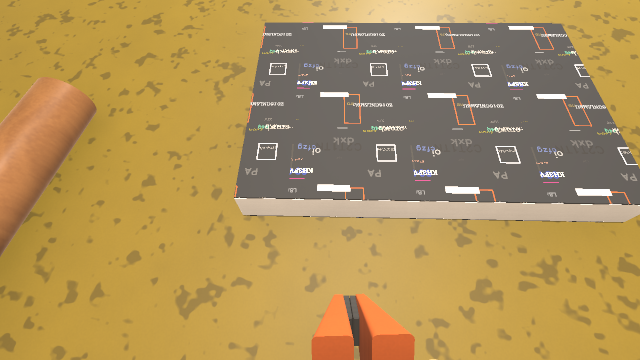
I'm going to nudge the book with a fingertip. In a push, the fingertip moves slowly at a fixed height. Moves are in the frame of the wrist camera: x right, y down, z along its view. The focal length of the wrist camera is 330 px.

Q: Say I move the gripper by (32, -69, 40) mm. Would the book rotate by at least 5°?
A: No.

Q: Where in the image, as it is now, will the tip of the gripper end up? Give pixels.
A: (404, 146)

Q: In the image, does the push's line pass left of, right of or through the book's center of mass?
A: Through it

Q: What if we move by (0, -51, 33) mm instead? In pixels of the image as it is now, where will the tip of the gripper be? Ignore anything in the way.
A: (343, 180)

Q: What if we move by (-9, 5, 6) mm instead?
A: (326, 315)

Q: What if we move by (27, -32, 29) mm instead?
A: (398, 219)

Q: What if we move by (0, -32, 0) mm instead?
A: (349, 229)
